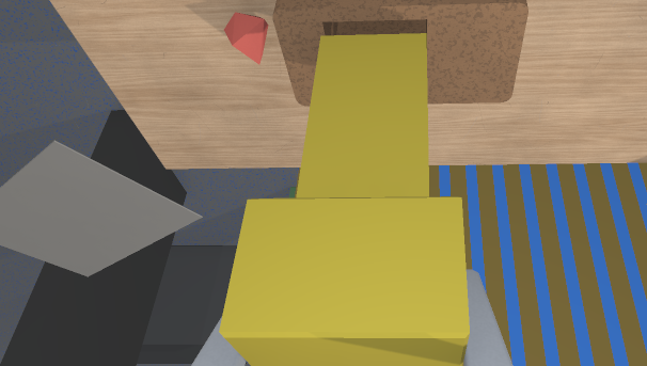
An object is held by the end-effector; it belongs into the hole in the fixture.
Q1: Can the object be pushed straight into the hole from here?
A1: Yes. It's lined up and straight, so slide it straight in.
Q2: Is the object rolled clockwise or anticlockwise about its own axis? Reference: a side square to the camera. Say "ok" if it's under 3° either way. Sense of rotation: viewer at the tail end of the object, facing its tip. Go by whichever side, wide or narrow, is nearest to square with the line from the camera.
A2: anticlockwise
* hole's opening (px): [376, 46]
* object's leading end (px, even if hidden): [376, 57]
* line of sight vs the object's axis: 40°
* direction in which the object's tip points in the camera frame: [0.02, -0.84, 0.54]
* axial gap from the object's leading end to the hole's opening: 6.7 mm
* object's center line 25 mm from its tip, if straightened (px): [373, 102]
